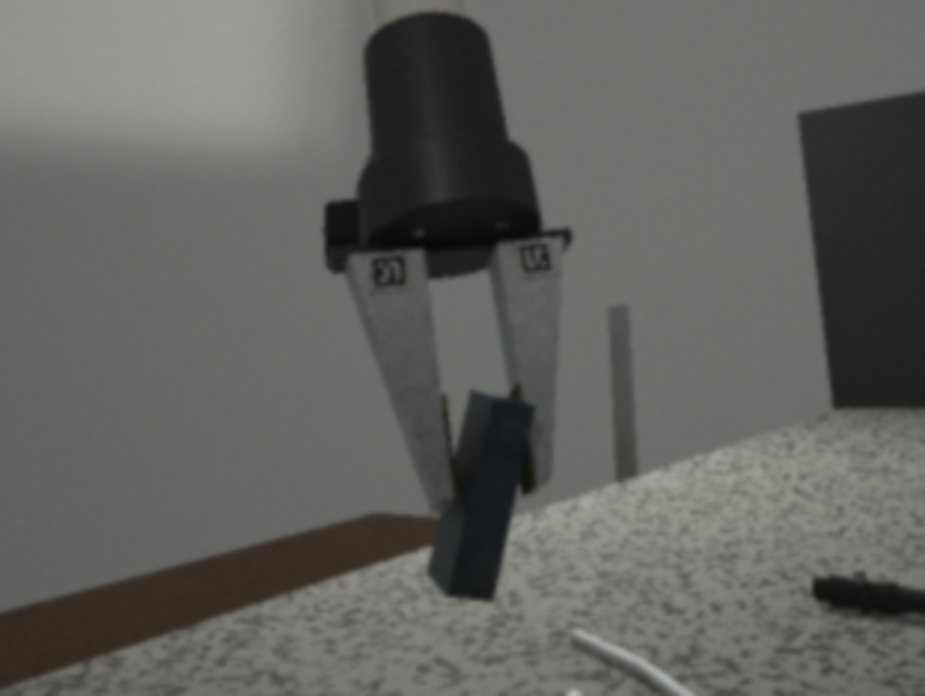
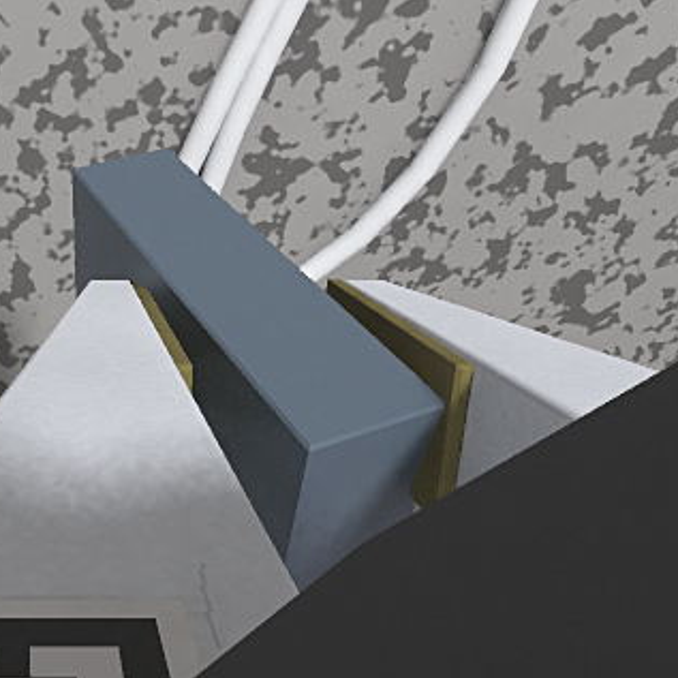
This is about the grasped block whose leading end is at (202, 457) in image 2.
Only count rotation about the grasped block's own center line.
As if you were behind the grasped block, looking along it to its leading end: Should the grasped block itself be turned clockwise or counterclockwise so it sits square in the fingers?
clockwise
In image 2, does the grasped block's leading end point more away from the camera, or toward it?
away
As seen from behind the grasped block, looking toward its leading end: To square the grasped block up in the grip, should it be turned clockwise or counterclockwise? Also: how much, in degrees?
clockwise, 19 deg
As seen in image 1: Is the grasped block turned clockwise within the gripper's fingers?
yes
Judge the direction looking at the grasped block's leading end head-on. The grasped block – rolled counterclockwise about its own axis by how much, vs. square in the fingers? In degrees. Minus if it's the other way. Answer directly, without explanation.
-19
